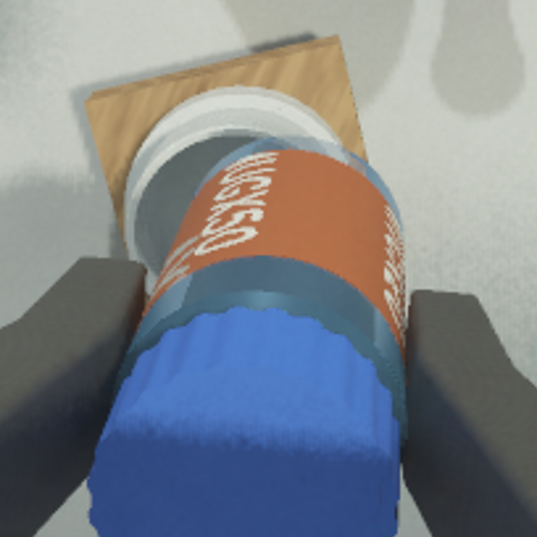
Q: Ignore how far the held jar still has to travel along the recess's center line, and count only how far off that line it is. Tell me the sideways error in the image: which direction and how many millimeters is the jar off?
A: Right, 9 mm
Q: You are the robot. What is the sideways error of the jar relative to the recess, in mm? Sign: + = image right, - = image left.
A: +9 mm
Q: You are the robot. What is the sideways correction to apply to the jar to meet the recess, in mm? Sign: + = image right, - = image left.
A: -9 mm
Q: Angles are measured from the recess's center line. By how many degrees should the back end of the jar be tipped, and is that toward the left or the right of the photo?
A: 3.5°, toward the right.
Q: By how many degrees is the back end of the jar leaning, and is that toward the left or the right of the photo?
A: 3.5°, toward the left.
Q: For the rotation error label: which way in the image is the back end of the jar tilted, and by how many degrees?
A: Left, 3.5°
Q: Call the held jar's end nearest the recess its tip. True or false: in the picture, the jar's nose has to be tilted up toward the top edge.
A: False
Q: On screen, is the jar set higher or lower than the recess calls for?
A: higher
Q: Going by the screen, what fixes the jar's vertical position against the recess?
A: Bring it lower
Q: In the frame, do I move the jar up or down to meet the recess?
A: down
